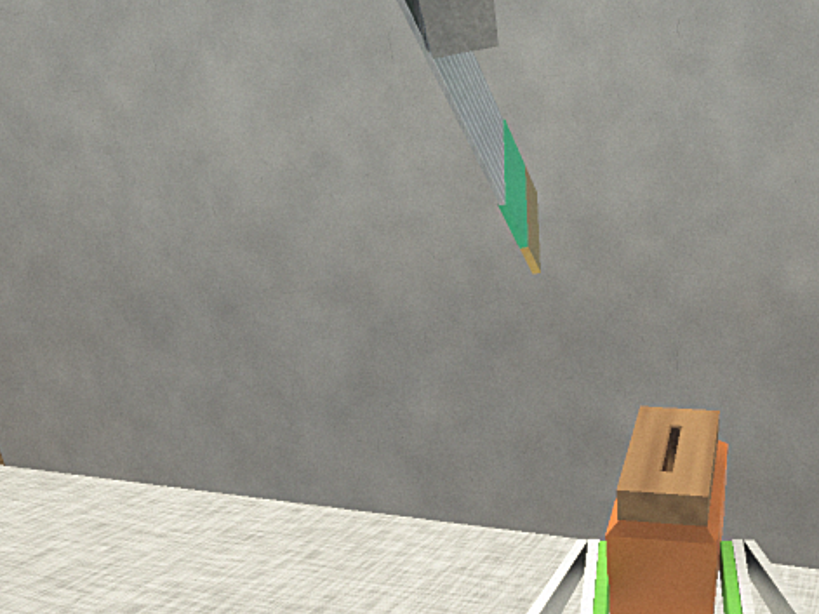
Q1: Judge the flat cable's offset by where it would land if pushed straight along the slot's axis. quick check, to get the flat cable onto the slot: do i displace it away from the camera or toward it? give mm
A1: away from the camera, 10.8 mm

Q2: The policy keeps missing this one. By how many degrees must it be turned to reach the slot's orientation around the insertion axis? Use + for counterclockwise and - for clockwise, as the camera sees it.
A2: -10°

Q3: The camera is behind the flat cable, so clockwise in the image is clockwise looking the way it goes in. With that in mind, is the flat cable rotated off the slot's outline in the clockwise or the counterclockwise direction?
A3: It's rotated off in the counterclockwise direction.

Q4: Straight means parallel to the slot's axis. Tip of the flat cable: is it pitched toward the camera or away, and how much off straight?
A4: Away, 29°

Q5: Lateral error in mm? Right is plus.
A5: -15.7 mm

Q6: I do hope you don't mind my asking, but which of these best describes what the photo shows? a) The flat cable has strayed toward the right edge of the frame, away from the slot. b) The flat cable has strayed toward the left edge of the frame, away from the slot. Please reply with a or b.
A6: b

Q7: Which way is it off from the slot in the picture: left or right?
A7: Left

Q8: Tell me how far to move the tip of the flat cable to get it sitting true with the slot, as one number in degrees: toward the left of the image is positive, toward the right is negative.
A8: 13°

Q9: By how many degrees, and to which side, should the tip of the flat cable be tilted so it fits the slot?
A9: 13° to the left

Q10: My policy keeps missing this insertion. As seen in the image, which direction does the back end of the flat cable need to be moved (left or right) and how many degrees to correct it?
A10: Right, 13 degrees
